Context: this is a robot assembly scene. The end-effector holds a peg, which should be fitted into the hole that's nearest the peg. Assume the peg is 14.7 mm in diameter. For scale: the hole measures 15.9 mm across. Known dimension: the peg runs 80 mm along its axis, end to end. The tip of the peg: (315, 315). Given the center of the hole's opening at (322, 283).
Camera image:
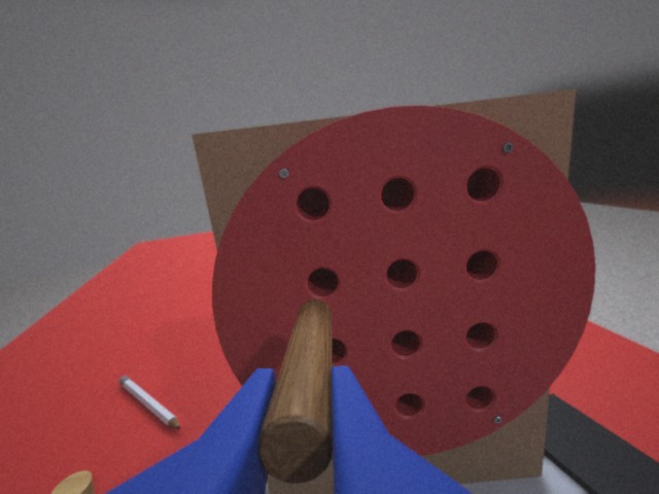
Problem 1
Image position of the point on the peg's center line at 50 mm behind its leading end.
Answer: (306, 374)
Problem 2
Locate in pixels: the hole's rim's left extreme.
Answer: (307, 282)
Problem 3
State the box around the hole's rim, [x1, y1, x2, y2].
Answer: [307, 269, 338, 297]
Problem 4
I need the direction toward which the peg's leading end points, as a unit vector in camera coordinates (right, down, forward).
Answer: [0.01, -0.12, 0.99]
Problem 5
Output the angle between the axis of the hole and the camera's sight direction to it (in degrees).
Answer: 22°
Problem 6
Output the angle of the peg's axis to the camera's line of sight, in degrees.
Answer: 19°
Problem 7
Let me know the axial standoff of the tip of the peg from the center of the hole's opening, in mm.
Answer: 30 mm
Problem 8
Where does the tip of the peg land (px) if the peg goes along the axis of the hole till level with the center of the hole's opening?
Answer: (316, 287)
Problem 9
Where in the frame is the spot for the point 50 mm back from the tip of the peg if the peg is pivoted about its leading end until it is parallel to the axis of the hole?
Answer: (309, 398)
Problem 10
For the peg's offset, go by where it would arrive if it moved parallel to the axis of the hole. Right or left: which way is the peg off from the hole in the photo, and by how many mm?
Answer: Left, 3 mm
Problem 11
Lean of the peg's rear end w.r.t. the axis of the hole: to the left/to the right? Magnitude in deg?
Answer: left, 1°
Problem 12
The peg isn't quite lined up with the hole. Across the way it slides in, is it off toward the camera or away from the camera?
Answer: away
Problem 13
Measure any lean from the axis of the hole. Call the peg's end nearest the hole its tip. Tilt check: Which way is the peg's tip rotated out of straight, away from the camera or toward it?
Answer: The tip is rotated 9° away from the camera.
